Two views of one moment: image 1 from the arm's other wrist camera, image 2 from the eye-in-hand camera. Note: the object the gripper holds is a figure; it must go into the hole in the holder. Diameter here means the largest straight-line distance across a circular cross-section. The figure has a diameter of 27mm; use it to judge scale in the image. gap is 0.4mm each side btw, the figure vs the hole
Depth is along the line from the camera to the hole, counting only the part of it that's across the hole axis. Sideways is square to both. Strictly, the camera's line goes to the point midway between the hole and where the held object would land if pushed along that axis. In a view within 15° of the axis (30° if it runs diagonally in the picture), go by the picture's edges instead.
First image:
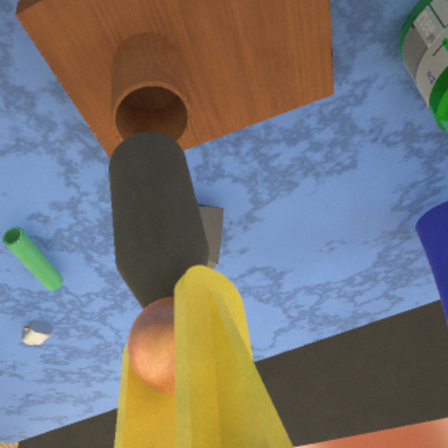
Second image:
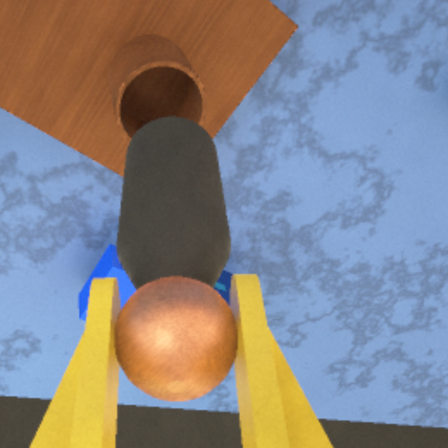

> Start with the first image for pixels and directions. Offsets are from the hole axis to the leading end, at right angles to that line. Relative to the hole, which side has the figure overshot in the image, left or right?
Left
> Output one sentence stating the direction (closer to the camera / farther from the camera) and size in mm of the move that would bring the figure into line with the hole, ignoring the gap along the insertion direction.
Move it 3.2 mm farther from the camera.
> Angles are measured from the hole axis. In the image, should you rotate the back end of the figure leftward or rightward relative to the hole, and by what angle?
Leftward, 3°
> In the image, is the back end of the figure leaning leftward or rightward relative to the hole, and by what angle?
Rightward, 3°
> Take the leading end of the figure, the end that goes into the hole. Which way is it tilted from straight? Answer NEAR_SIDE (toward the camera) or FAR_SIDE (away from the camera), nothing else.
FAR_SIDE
